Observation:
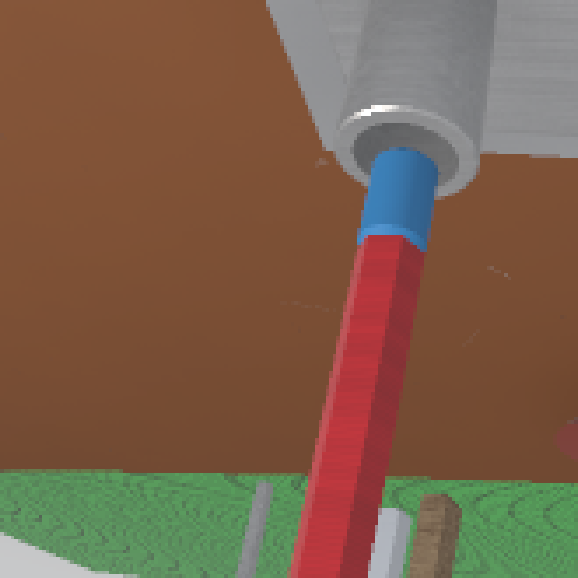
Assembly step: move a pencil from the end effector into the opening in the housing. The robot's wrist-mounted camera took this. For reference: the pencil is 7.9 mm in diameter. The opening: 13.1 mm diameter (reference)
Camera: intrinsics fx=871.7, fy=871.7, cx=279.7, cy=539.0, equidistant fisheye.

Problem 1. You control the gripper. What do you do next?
It's lined up and straight, so push it straight in.
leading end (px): (407, 163)
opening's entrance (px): (405, 157)
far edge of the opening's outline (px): (399, 188)
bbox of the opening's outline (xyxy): [352, 122, 459, 190]
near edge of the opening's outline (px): (411, 123)
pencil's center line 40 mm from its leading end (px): (348, 472)
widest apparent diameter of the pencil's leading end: 49 px
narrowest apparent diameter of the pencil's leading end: 30 px
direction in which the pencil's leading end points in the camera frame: [0.21, -0.95, 0.23]
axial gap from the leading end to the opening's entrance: 1.5 mm
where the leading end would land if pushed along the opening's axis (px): (408, 154)
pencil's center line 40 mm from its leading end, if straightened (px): (347, 472)
